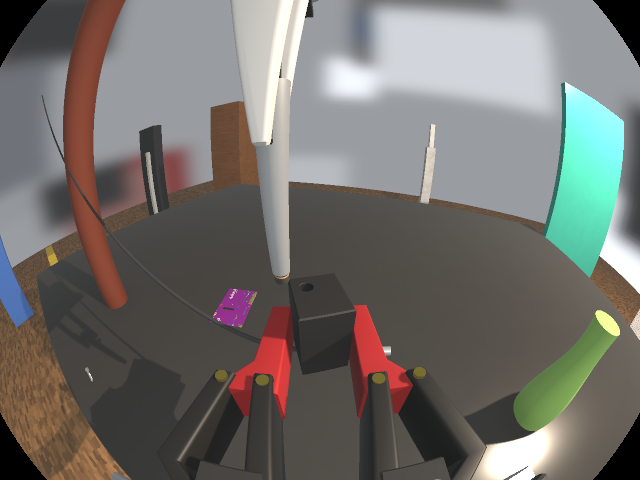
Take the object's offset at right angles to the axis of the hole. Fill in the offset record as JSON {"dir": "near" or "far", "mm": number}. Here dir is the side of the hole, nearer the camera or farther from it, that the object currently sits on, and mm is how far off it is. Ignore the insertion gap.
{"dir": "near", "mm": 2.7}

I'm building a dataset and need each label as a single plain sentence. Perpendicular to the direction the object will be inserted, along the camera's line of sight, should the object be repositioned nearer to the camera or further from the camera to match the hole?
It should be repositioned further from the camera.

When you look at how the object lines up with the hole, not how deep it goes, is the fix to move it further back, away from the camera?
Yes

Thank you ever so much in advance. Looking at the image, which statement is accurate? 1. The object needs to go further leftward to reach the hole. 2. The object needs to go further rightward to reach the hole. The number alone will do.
2

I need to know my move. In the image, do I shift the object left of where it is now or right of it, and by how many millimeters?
Right of it, 10.3 mm

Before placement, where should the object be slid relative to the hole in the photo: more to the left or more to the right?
It should be slid more to the right.

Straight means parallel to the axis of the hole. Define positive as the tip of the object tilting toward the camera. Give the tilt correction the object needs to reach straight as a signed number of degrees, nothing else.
2

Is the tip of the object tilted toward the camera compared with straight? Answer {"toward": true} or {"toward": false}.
{"toward": false}
